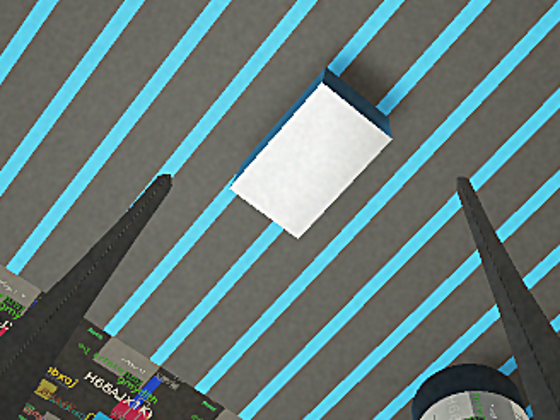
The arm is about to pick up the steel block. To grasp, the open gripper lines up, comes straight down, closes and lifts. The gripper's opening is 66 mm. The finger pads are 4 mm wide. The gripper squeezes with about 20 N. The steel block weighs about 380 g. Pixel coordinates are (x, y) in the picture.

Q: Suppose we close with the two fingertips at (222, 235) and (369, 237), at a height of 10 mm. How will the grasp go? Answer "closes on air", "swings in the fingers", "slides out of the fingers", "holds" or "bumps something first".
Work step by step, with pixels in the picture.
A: Way in: clear.
Between the pads: nothing. They close 5 mm to the side of it.
Answer: closes on air
